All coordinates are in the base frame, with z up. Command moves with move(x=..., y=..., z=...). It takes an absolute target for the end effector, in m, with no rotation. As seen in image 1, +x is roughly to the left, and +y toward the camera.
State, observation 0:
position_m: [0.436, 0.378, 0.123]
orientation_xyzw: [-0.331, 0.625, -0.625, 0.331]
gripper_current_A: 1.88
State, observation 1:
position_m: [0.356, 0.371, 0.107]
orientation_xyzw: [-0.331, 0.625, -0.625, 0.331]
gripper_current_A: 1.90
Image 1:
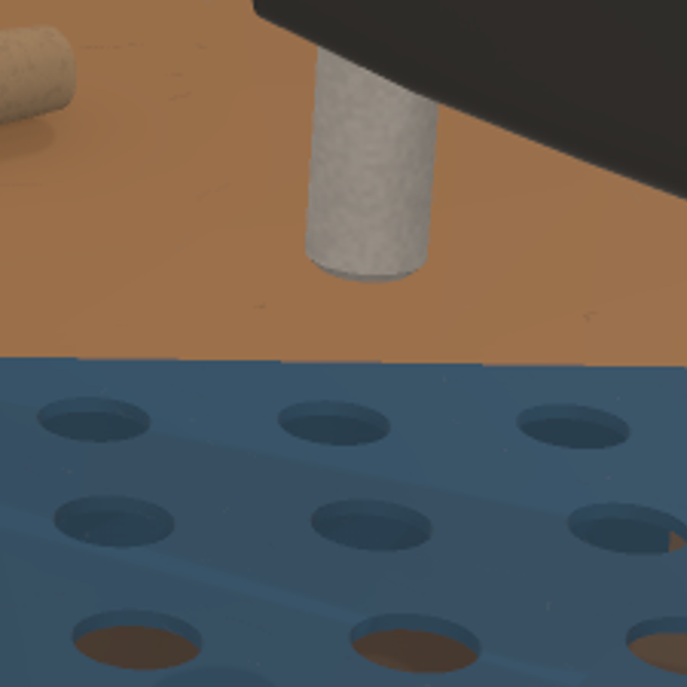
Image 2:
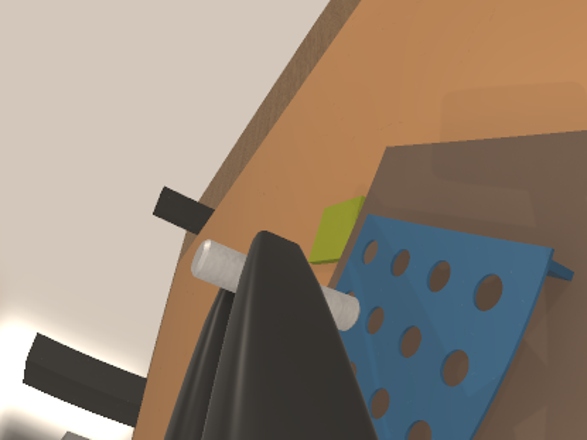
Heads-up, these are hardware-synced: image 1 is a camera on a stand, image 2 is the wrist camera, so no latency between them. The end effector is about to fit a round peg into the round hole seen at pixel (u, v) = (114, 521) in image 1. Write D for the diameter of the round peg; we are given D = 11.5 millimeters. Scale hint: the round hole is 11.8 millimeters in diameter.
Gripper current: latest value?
1.90 A

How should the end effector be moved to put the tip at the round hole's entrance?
move(x=0.379, y=0.374, z=0.081)
